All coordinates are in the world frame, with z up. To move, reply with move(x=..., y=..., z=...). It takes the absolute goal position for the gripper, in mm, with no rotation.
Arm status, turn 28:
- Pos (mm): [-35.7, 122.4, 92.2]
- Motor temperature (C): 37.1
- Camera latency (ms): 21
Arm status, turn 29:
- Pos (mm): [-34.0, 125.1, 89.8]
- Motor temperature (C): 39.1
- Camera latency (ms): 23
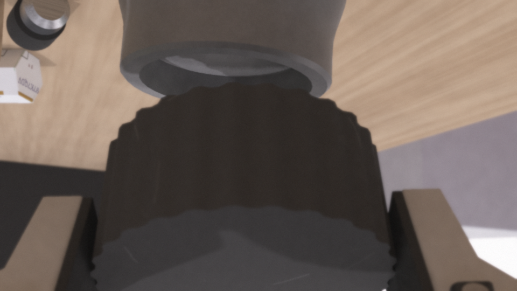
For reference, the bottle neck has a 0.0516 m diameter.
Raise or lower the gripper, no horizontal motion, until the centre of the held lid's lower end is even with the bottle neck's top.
move(x=-34.0, y=125.1, z=67.0)
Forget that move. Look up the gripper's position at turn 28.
[-35.7, 122.4, 92.2]
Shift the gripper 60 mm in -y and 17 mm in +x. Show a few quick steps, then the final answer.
Now at [-34.0, 125.1, 89.8]
Move by [17.0, -60.0, 0.0]
x: -34.0 + 17.0 = -17.0
y: 125.1 - 60.0 = 65.1
z: 89.8 + 0.0 = 89.8
Final answer: move(x=-17.0, y=65.1, z=89.8)
